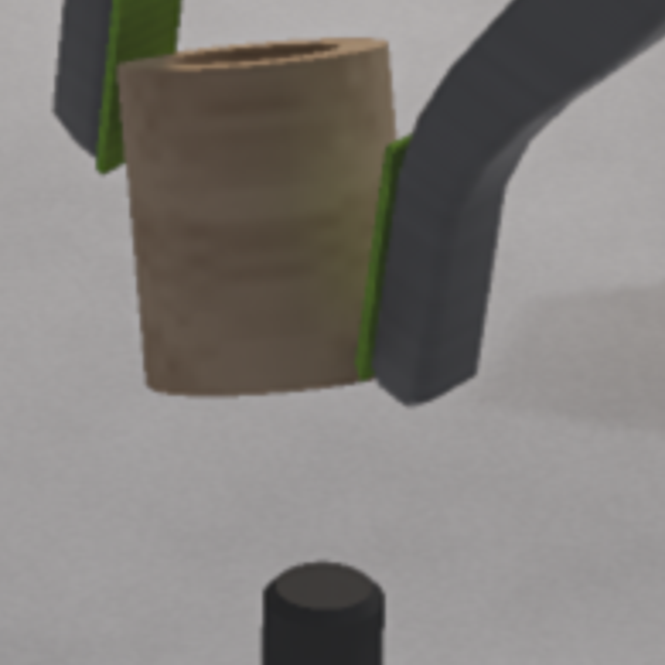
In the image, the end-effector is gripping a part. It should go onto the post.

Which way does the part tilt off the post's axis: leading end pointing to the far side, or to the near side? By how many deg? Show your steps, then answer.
If it were straight, the part would be seen about 63° from end-on
It's seen about 82° from end-on
Its tail end leans 82 - 63 = 19° to the far side, so its leading end points to the near side
Final answer: Near side, 19°
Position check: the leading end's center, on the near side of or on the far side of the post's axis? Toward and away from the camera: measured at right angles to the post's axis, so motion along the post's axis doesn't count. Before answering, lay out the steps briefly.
Leading end at [281, 375], post at [323, 585]
Gap along the axis ≈ 14.2 mm
Pushed straight on, it lands at [277, 564]
Its miss has a component of 19.8 px to the far side
Scale that way ≈ 7.3 px/mm
Offset = 19.8 / 7.3 = 2.7 mm
Final answer: Far side
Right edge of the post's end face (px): [372, 586]
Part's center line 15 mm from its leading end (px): [261, 151]
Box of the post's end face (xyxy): [275, 561, 371, 609]
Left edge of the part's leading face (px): [145, 387]
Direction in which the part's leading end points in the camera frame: [0.09, 1.00, 0.02]
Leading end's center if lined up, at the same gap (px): [327, 395]
